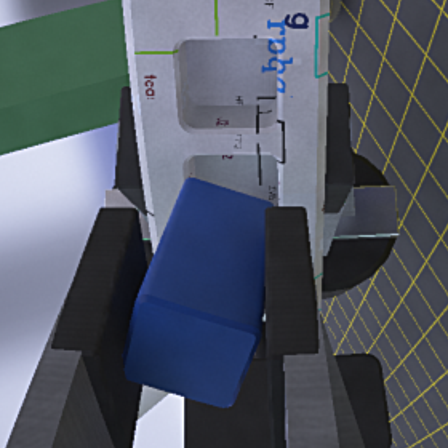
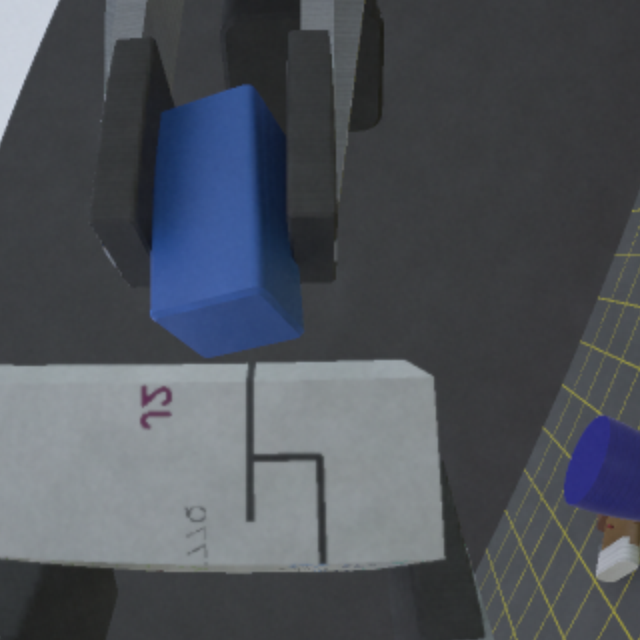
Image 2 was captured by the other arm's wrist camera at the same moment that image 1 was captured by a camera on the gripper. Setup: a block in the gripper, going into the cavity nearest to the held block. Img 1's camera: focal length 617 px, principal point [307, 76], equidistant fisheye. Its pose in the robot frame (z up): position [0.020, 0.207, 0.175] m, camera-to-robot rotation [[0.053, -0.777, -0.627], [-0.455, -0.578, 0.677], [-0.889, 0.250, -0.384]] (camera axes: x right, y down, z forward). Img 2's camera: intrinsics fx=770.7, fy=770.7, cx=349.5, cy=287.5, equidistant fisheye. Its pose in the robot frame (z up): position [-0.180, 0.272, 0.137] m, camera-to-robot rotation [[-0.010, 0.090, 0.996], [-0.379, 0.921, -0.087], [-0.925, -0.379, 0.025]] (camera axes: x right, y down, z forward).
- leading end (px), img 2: [229, 328]
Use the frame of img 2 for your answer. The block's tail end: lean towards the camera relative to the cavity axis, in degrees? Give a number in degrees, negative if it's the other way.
-7
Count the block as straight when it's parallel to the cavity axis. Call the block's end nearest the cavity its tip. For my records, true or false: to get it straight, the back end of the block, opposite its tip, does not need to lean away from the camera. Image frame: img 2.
True
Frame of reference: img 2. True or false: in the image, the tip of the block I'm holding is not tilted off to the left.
True
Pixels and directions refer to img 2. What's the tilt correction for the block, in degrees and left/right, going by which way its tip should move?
3° left
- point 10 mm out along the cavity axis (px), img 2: [238, 370]
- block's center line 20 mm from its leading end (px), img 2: [225, 209]
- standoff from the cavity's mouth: 17 mm
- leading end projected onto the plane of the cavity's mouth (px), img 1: [224, 177]
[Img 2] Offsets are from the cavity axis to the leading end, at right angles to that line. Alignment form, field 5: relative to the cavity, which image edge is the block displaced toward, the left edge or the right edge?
Left edge
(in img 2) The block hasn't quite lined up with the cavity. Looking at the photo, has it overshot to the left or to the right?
It has overshot to the left.
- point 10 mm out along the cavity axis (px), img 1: [232, 223]
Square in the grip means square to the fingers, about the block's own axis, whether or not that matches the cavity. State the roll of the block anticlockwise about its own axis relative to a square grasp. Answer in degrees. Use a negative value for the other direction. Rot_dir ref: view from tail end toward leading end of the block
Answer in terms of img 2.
-19
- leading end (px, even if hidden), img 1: [219, 226]
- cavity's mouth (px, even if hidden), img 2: [238, 445]
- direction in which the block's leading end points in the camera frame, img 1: [0.00, -0.29, 0.96]
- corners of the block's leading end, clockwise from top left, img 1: [189, 177], [272, 203], [248, 270], [169, 246]
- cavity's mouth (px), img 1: [234, 195]
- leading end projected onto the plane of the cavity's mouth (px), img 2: [228, 451]
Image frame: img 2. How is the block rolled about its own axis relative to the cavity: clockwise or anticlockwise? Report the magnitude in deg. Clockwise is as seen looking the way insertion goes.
18° clockwise
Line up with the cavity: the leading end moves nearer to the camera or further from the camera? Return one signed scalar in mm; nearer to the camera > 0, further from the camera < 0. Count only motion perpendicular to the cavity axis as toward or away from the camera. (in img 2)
5
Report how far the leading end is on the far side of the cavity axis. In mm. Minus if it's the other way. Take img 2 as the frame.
5
